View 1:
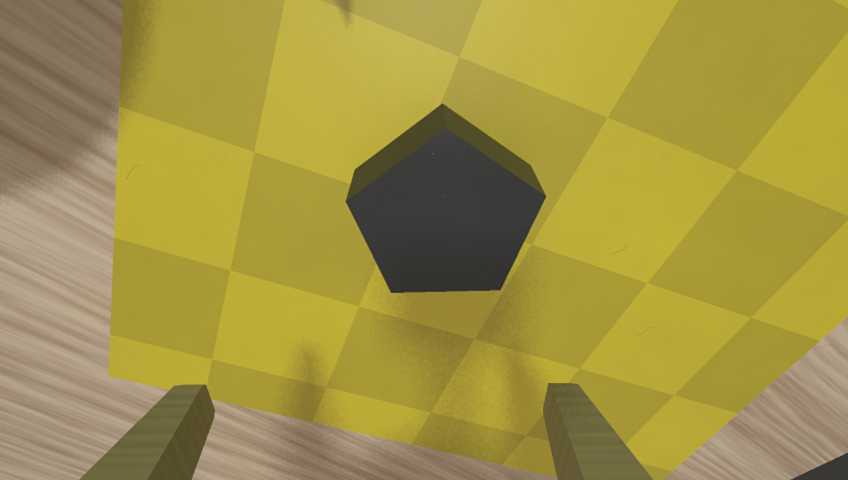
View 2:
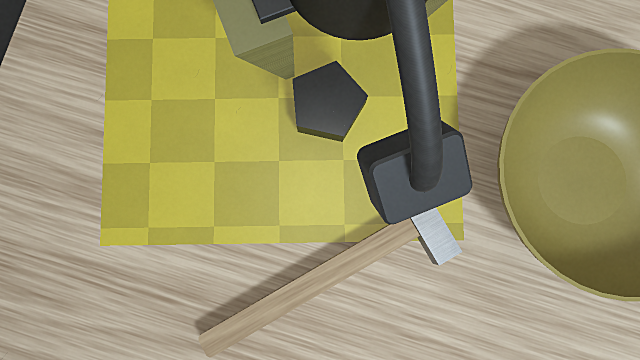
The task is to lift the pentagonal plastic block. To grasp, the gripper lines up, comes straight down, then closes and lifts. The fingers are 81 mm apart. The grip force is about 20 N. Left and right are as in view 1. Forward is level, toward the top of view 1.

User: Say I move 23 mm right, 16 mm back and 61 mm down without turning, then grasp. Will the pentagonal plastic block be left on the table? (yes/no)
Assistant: yes

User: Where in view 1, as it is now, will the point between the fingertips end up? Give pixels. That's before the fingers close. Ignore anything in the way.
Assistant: [454, 290]

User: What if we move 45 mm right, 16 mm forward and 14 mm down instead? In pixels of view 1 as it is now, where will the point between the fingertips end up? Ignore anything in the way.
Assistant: [558, 307]

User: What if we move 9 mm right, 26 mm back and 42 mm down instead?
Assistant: [418, 347]

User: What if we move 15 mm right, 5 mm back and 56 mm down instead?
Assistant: [434, 276]

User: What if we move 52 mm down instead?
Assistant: [389, 269]

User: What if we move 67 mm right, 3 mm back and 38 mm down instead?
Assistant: [600, 302]

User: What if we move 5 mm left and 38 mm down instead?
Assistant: [370, 296]
